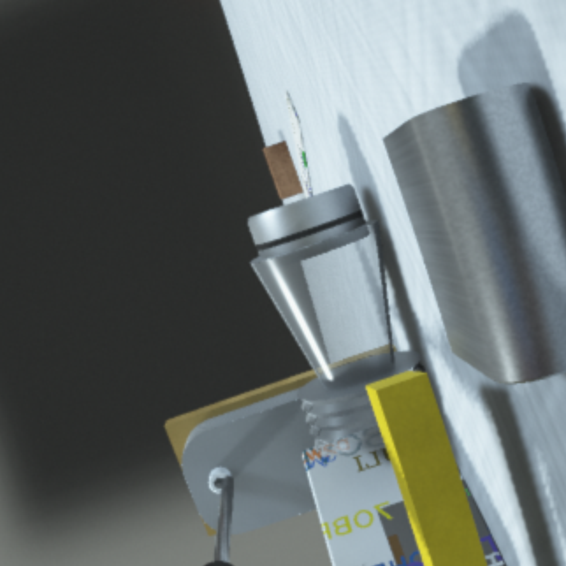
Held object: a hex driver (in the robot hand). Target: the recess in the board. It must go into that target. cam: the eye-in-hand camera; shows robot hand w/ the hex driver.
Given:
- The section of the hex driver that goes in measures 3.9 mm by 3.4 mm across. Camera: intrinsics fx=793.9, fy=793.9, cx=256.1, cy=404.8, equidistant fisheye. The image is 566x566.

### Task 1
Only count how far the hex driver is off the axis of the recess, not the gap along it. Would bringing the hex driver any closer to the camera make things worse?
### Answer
Yes
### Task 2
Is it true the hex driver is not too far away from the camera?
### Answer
Yes
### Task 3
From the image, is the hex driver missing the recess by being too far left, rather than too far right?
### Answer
No
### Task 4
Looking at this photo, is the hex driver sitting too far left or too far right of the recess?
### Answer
It's sitting too far right.
